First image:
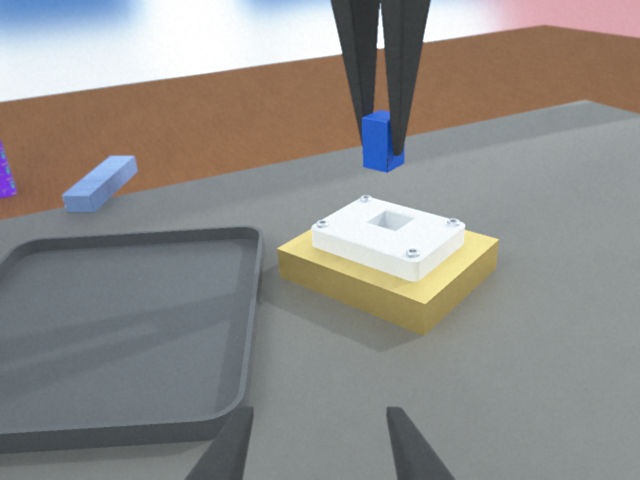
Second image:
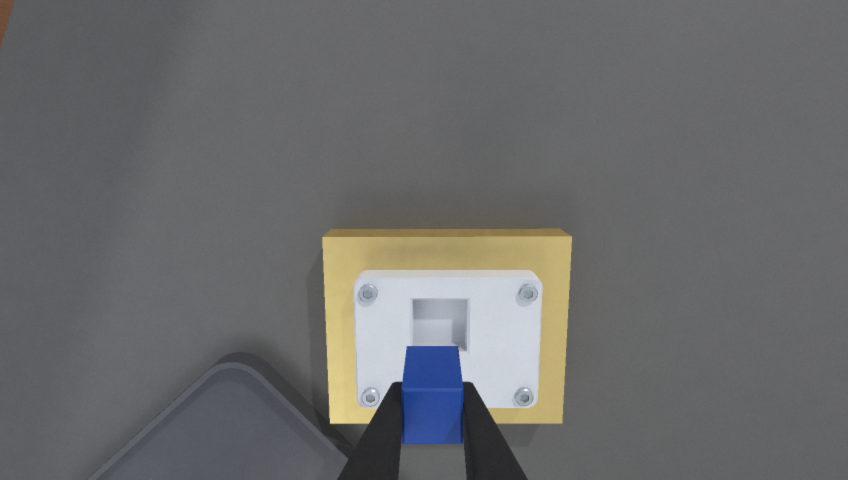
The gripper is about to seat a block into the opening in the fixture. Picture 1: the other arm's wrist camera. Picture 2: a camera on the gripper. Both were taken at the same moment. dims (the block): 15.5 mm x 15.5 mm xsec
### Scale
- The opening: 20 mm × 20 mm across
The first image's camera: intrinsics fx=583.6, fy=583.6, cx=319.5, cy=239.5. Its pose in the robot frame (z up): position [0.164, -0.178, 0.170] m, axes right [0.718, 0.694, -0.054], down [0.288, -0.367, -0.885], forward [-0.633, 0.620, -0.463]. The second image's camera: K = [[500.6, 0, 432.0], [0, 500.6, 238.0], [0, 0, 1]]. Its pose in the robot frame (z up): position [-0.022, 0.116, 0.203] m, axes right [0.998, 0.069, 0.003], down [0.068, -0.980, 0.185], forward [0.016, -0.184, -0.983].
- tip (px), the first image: [383, 166]
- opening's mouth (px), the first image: [390, 219]
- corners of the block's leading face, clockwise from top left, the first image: [364, 167], [380, 159], [402, 164], [387, 173]
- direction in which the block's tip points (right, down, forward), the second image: [0.00, -0.19, 0.98]
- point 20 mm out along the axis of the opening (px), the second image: [440, 348]
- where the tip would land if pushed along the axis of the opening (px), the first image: [383, 219]
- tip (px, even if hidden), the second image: [432, 369]
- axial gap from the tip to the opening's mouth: 30.8 mm
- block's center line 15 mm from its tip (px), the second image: [432, 393]
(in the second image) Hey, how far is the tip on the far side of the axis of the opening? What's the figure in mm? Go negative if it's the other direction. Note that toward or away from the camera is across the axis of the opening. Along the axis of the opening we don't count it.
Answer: +1.9
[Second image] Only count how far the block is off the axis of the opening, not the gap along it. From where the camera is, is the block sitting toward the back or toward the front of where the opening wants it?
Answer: back
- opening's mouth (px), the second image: [439, 326]
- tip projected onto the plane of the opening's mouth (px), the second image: [432, 331]
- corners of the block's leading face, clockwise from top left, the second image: [409, 347], [455, 347], [455, 390], [409, 390]
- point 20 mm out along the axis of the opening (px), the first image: [390, 185]
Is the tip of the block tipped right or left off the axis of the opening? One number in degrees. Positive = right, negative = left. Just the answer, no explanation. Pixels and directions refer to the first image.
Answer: +0.4
